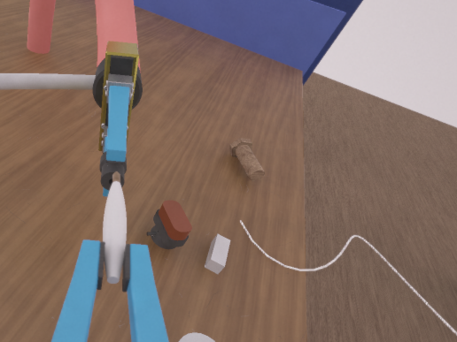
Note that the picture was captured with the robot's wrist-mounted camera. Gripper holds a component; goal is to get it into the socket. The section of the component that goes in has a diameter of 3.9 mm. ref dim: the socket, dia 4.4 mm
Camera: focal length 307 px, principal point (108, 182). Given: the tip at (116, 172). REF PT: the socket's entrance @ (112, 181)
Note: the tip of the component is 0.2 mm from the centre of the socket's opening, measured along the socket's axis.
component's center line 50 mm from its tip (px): (114, 239)
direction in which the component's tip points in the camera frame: [0.04, -0.61, 0.79]
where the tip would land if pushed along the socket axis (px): (116, 172)

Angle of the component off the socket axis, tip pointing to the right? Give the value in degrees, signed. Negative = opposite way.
0

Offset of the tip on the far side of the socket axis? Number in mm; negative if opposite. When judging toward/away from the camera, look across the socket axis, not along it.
-7

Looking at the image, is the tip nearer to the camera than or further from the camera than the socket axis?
nearer

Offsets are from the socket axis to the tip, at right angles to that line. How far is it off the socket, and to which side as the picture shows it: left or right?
2 mm to the right

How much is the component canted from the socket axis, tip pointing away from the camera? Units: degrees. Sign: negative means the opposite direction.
0
